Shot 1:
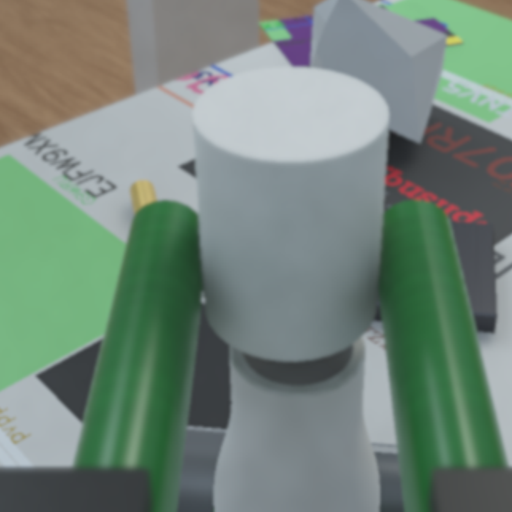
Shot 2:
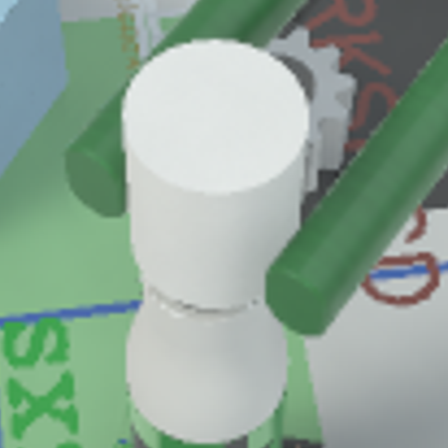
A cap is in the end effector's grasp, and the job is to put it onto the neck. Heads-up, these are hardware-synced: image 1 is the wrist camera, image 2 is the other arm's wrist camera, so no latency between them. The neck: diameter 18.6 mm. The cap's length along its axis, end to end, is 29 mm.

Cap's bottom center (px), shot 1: (290, 302)
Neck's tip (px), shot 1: (297, 345)
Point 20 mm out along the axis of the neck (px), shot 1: (298, 226)
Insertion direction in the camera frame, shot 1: [0.00, 0.85, 0.53]
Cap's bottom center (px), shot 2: (214, 237)
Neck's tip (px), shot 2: (207, 263)
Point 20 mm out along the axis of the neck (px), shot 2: (208, 186)
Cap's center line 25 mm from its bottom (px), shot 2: (216, 133)
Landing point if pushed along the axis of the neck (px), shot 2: (214, 266)
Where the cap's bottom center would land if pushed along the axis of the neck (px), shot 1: (290, 346)
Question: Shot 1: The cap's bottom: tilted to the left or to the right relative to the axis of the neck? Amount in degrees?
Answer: 0.0°
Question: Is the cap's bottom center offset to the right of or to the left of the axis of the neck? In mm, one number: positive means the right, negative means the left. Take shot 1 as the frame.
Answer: -1.0
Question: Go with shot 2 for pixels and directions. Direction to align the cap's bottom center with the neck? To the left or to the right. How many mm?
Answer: Left, 0.9 mm
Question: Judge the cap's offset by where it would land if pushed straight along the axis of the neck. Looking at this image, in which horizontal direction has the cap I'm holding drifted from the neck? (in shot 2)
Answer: To the right.
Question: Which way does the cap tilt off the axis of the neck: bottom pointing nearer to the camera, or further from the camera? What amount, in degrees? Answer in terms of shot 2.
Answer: 0.0°
